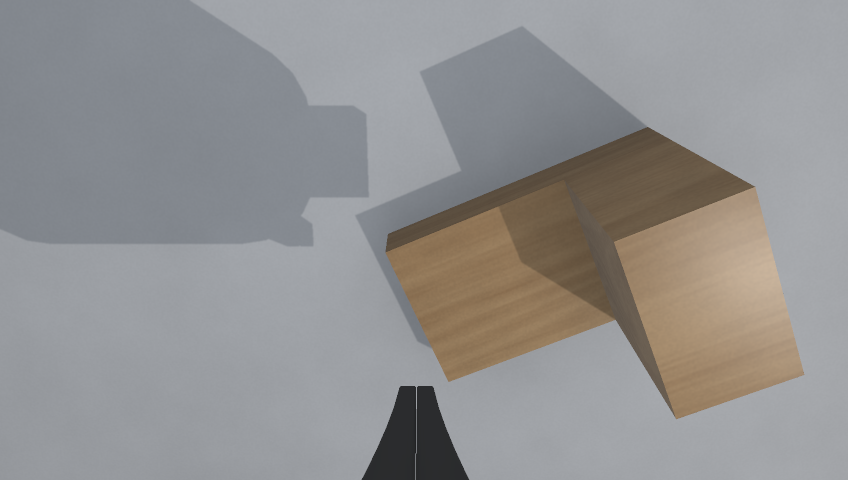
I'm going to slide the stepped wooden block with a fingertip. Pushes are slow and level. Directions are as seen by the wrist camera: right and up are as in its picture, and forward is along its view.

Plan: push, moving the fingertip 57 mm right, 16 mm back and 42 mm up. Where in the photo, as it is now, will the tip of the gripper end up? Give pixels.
(689, 211)

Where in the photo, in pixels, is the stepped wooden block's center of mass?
(604, 262)

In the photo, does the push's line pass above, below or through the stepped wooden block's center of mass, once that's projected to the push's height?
Above it

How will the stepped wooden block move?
It slides, and turns clockwise by about 30° (seen from above).

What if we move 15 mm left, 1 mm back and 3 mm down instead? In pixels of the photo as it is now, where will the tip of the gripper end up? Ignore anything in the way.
(351, 413)

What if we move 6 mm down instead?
(416, 421)
